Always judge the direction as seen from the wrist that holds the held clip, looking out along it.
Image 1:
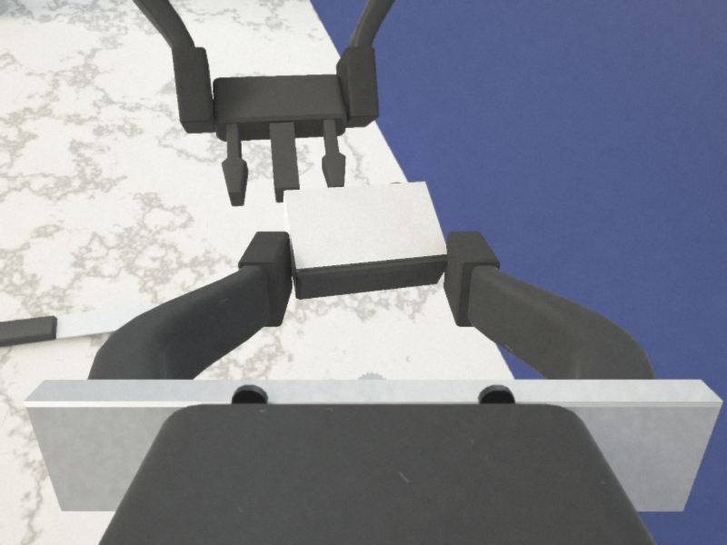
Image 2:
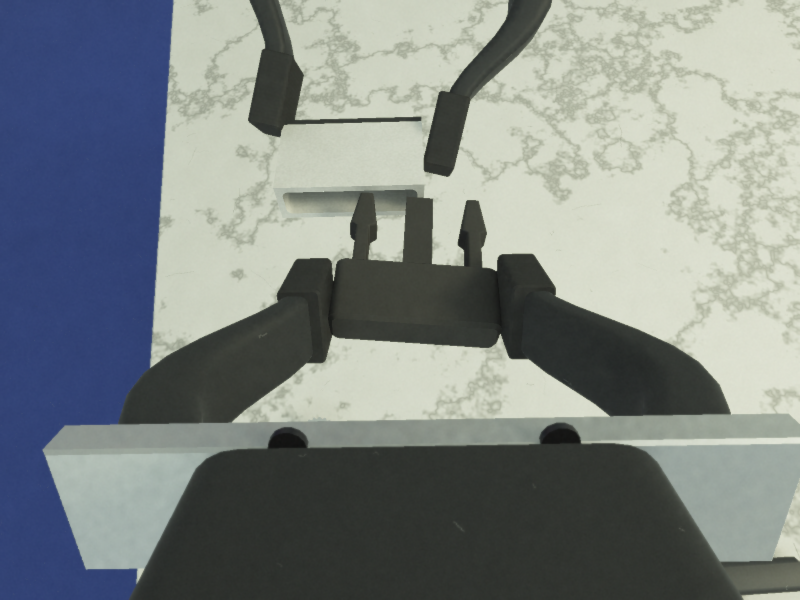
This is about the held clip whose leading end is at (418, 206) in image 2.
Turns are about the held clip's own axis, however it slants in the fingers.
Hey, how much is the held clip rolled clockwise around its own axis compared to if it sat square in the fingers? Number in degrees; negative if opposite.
4

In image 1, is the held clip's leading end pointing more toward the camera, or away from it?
toward

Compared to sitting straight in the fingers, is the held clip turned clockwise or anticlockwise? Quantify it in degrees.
4° clockwise
